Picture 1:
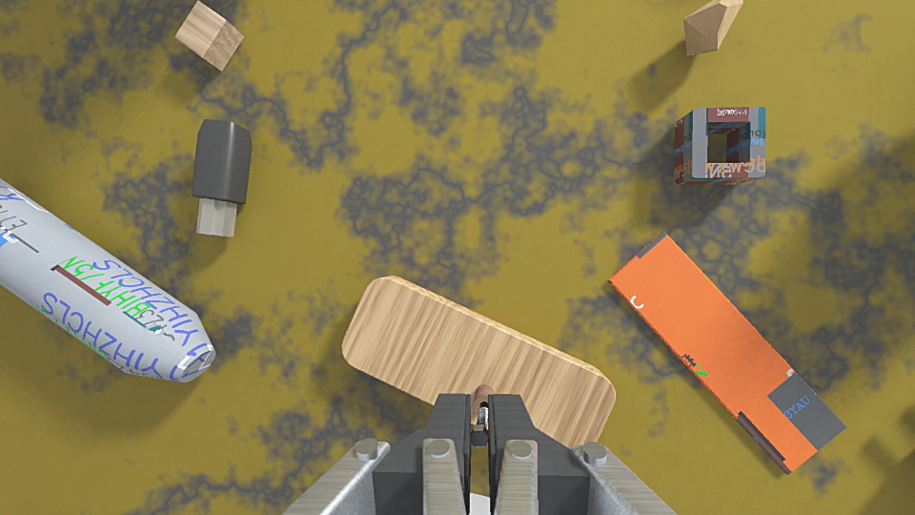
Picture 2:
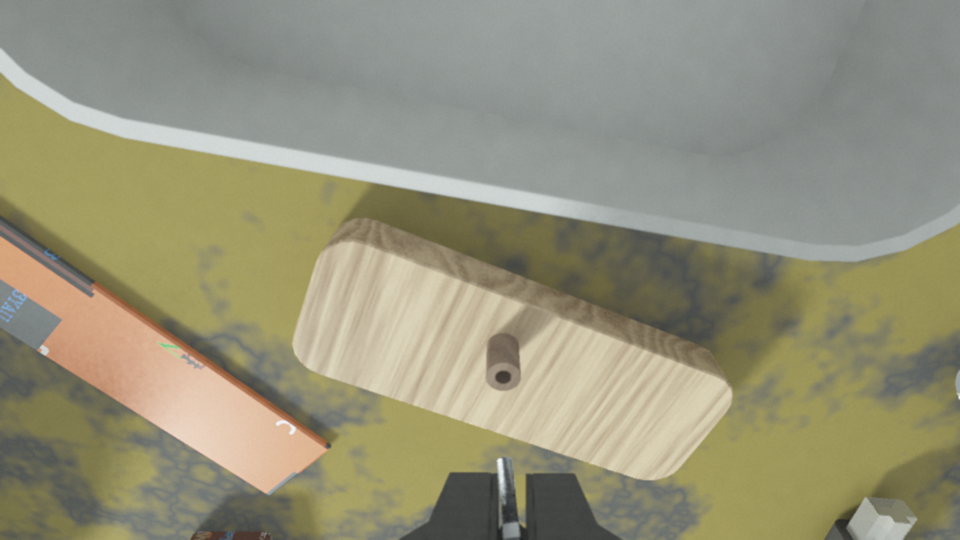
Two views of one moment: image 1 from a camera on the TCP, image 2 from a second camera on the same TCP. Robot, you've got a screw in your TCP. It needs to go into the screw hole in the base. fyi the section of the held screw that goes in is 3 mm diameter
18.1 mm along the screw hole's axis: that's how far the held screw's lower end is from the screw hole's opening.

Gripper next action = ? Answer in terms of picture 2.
Swing the screw's back end 4° left and 3° to the near side, pivoting on its tip. Shift the screw 6.1 mm to the near side. Then slide it straight in.
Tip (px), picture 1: (484,411)
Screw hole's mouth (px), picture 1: (484,406)
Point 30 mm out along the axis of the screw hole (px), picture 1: (483,452)
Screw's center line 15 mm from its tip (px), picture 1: (479,433)
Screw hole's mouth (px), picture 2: (503,377)
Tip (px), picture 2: (504,460)
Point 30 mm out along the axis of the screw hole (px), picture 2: (505,489)
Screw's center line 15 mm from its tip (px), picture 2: (511,531)
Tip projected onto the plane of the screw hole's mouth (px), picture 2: (503,398)
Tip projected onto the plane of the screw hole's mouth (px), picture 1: (484,389)
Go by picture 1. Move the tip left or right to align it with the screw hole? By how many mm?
Right, 0.1 mm
